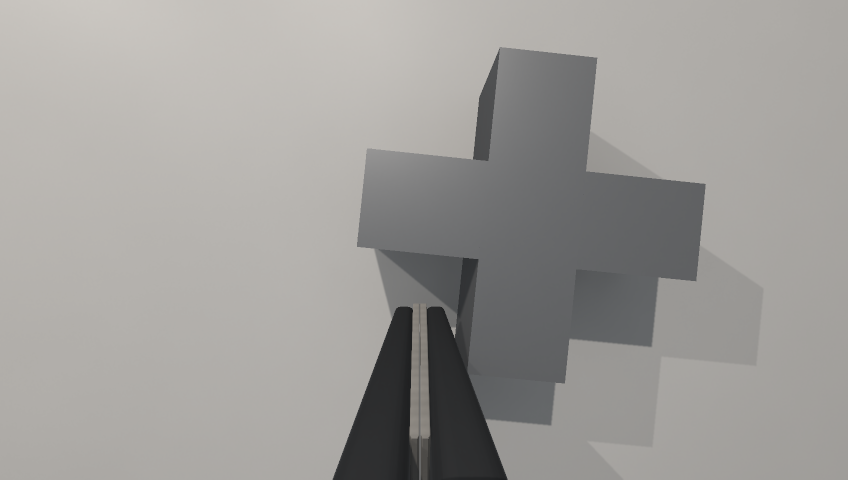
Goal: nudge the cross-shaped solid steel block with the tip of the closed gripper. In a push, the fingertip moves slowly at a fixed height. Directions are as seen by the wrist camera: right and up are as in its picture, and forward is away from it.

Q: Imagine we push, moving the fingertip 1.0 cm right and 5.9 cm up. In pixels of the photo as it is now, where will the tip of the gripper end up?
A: [452, 131]

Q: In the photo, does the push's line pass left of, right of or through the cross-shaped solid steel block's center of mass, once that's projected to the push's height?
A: Left of it

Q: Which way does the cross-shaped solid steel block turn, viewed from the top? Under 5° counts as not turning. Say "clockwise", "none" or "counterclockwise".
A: clockwise
